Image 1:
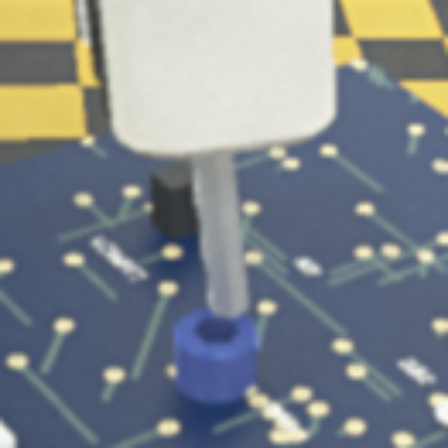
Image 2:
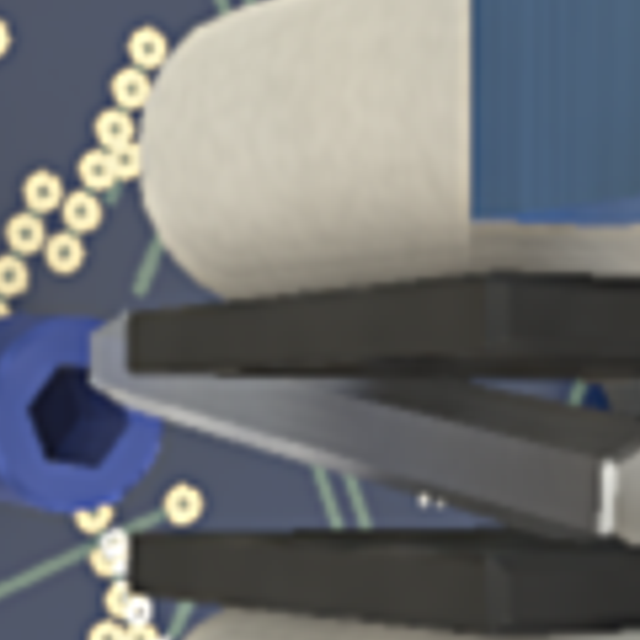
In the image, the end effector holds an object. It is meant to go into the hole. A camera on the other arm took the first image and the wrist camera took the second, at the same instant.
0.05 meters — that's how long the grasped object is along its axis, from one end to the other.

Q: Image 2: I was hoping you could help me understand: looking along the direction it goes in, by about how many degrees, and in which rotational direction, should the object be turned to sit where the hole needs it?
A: 23° counterclockwise
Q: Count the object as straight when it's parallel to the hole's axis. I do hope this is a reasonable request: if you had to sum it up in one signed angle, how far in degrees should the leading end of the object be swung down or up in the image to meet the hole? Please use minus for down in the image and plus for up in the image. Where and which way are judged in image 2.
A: -3°
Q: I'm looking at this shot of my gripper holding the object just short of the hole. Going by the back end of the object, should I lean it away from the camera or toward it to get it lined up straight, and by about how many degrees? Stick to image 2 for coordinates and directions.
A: Away from the camera, 7°
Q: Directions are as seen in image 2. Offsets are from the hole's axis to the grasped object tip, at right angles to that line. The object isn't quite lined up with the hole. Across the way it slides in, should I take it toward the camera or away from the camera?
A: toward
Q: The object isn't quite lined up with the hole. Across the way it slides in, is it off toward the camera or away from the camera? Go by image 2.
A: away
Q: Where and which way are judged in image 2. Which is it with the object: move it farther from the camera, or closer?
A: Move it closer to the camera, 1.7 mm.
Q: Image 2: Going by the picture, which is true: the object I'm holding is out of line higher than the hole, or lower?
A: higher
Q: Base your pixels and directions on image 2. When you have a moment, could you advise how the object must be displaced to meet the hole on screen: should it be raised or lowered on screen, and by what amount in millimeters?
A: Lowered, 2.9 mm
